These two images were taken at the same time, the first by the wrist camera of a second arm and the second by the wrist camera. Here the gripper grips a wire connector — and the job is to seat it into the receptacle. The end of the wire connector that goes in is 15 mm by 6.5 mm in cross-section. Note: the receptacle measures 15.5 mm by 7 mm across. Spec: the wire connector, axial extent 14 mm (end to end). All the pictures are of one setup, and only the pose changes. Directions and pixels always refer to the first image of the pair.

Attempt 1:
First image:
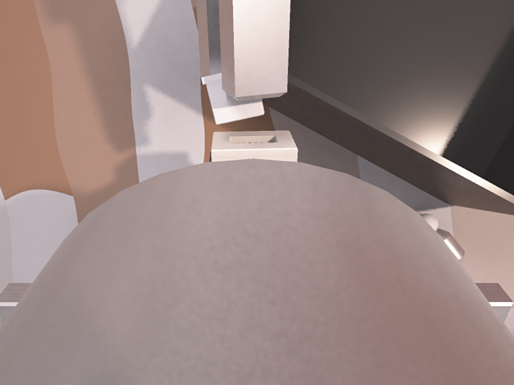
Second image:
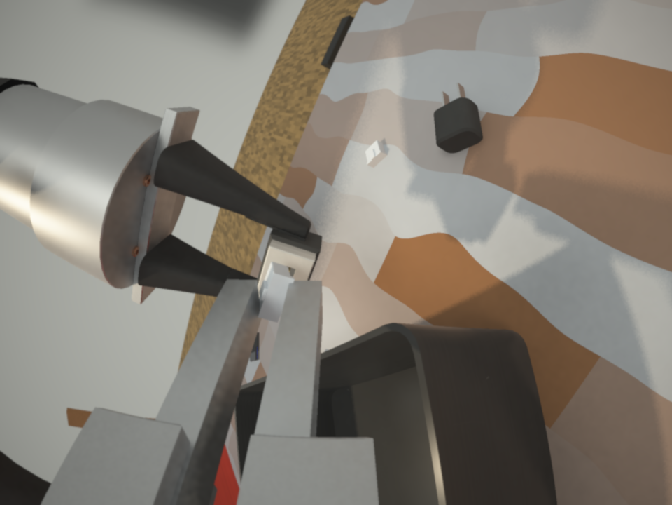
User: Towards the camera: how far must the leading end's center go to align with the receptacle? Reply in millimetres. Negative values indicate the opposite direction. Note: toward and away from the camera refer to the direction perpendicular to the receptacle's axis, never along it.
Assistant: -3.8

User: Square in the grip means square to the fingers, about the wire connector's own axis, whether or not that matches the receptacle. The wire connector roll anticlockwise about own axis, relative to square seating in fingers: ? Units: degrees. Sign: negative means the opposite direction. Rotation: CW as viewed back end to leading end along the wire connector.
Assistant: -23
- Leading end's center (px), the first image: (240, 118)
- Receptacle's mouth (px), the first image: (253, 139)

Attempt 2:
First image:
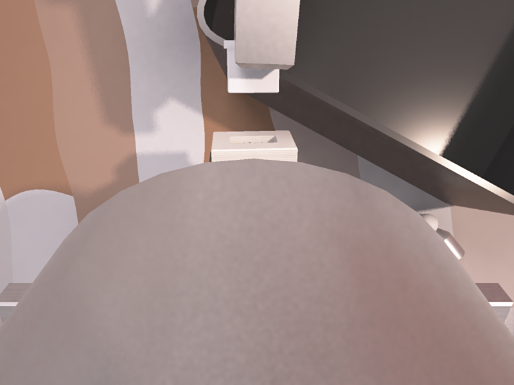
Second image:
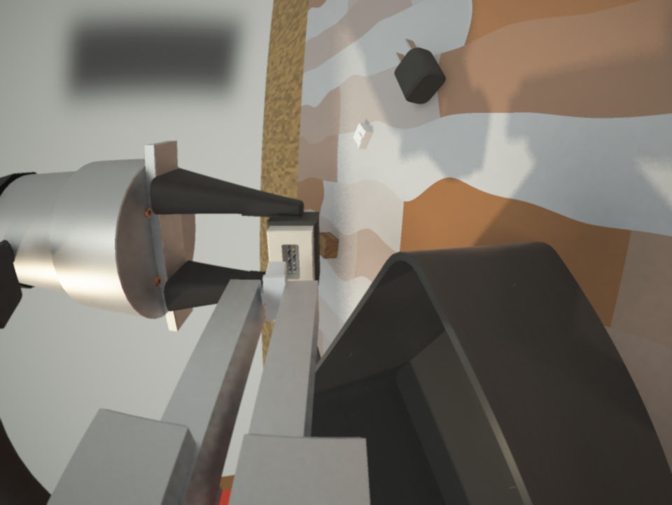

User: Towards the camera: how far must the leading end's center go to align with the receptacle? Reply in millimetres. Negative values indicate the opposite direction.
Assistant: -2.6

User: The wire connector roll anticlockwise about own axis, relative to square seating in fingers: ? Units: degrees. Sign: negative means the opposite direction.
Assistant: -2
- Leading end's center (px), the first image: (253, 91)
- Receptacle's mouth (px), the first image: (253, 139)

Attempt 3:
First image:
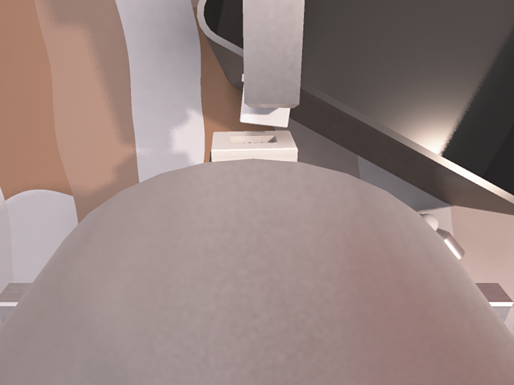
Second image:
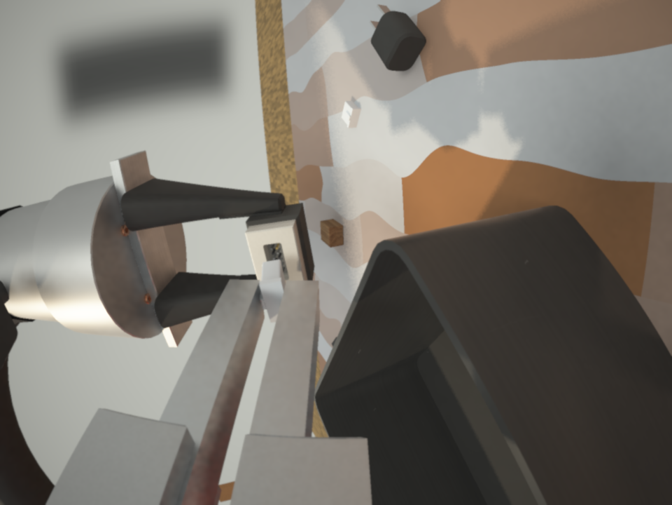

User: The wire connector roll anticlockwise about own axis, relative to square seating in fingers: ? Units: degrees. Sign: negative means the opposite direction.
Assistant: +6
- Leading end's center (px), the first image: (263, 123)
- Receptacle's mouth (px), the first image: (253, 139)

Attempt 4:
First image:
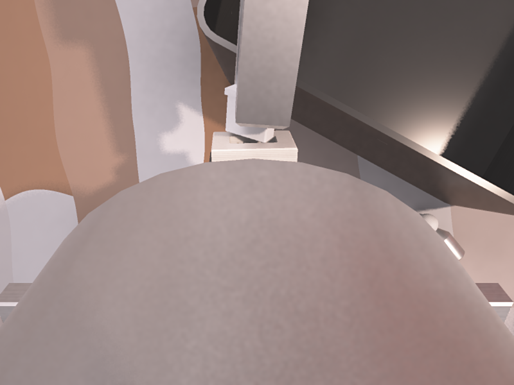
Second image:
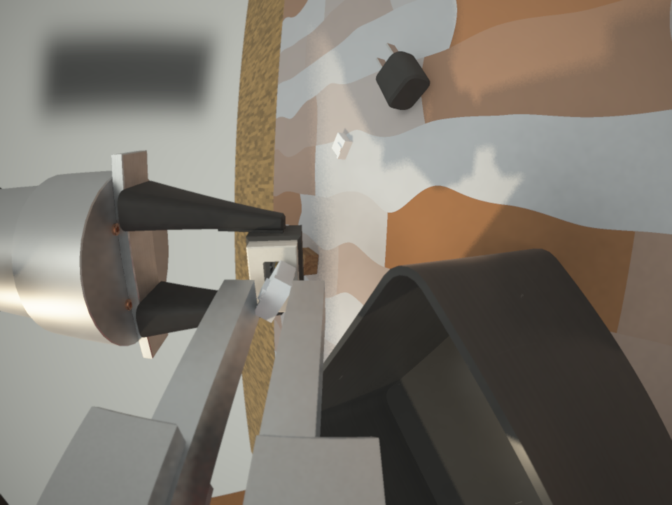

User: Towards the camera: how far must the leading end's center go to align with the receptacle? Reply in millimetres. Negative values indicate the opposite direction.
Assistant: +2.1

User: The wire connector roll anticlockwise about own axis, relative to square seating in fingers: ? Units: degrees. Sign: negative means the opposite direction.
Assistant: -32
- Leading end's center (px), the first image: (249, 134)
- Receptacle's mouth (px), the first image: (253, 139)

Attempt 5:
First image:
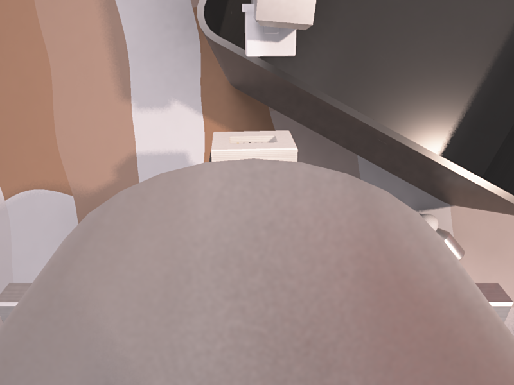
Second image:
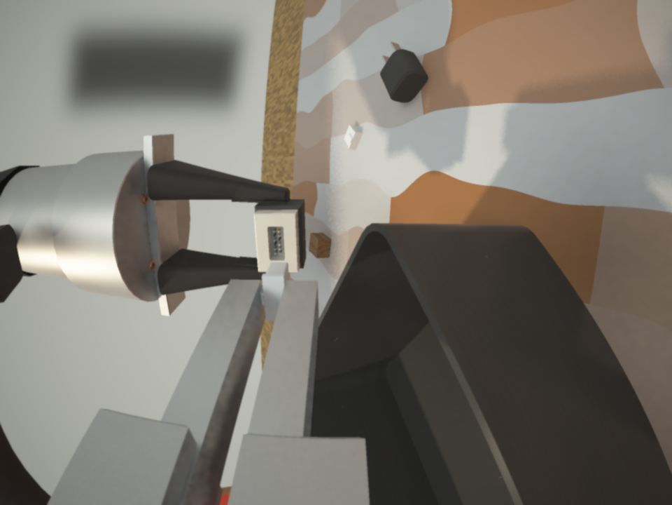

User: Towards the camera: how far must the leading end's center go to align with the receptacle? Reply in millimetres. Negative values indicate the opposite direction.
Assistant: +6.0

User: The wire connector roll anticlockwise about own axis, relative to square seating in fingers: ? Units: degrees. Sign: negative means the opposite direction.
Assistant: 0
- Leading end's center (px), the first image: (270, 55)
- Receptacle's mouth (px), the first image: (253, 139)

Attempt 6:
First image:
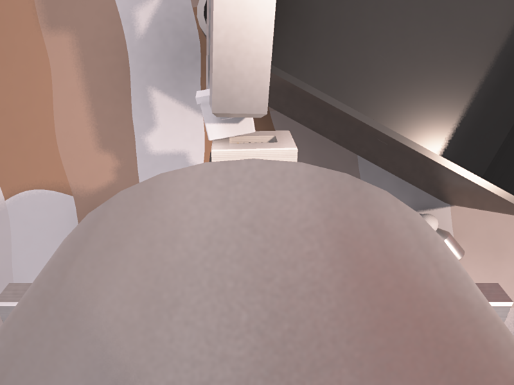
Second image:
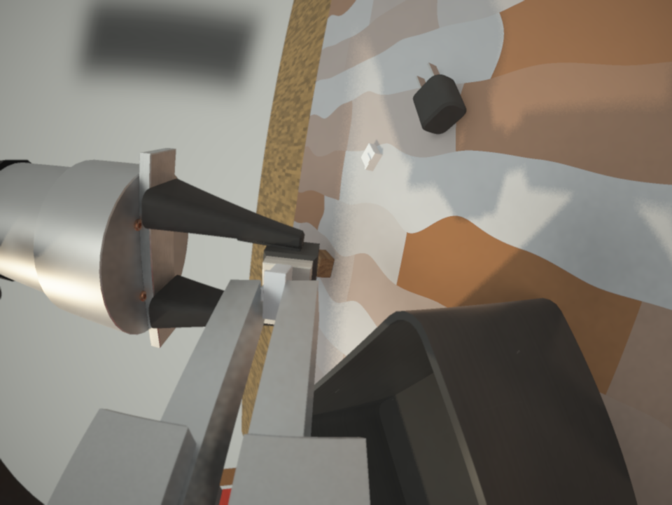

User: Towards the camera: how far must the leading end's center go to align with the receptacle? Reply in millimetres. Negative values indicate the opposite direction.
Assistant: -0.9

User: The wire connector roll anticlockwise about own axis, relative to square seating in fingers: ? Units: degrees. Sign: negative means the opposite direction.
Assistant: -6
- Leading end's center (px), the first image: (231, 133)
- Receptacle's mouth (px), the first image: (253, 139)
